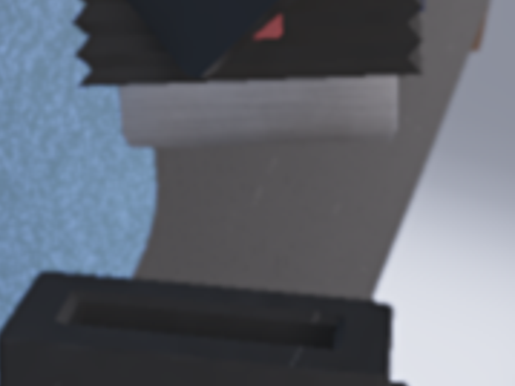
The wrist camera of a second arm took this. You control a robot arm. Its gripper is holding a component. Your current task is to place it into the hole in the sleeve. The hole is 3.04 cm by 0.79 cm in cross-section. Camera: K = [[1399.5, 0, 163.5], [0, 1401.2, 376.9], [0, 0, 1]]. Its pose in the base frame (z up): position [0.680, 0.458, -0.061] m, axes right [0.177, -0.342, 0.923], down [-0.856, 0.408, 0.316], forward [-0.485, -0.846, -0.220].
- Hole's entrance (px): [202, 318]
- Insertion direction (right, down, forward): [-0.03, 0.90, 0.44]
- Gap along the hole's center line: 19.7 mm

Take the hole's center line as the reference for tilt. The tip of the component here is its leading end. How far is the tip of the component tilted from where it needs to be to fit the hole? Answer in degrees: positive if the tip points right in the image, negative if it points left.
+5.7°

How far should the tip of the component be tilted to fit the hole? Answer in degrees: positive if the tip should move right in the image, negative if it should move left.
-5.7°

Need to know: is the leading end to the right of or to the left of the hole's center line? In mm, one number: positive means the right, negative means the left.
5.5

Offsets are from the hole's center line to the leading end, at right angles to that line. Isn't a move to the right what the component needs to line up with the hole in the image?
No

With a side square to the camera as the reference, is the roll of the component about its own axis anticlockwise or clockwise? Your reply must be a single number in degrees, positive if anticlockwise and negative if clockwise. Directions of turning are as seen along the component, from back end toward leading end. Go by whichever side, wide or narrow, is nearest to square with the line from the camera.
-5.6

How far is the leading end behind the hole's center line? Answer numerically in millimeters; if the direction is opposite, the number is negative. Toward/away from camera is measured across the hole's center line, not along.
6.1
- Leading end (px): [260, 137]
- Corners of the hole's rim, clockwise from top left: [79, 293], [337, 317], [333, 345], [64, 319]

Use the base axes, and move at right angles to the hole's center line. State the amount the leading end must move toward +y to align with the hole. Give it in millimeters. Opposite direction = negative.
7.4

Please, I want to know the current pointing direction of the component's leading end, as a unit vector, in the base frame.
[-0.96, 0.04, 0.27]

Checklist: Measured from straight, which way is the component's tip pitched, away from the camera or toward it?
The tip is pitched 4.2° toward the camera.

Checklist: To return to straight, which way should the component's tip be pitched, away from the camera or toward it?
The tip should be pitched 4.2° away from the camera.

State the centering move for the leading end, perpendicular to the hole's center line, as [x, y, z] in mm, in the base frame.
[-0.6, 7.4, -3.5]
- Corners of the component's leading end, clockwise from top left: [140, 133], [390, 126], [390, 140], [129, 148]
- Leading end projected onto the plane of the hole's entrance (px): [250, 300]

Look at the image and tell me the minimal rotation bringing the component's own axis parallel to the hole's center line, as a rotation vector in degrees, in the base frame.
[0, -7, 2]
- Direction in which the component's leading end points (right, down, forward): [0.06, 0.93, 0.37]
